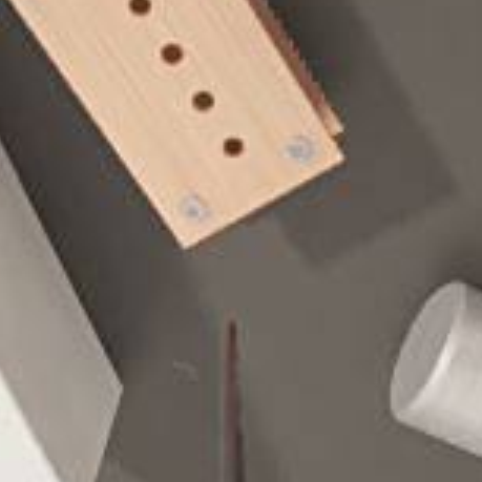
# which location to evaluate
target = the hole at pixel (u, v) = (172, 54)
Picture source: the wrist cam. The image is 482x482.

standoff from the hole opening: 60.7 mm

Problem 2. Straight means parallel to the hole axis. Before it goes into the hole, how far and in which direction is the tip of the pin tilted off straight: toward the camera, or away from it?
8° away from the camera

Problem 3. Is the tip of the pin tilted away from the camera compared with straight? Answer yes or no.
yes

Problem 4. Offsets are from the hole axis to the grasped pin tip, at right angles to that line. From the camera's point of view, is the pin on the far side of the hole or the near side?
The far side
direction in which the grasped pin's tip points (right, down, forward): [-0.03, -0.34, 0.94]
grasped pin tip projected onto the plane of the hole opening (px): (254, 146)

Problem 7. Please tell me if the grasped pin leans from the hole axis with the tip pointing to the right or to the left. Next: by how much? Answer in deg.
3° left
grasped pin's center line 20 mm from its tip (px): (229, 387)

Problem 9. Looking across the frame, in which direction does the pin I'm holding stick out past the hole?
To the right.

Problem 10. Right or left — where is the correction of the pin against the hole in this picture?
Left
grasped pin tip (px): (226, 318)
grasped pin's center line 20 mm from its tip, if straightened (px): (211, 407)
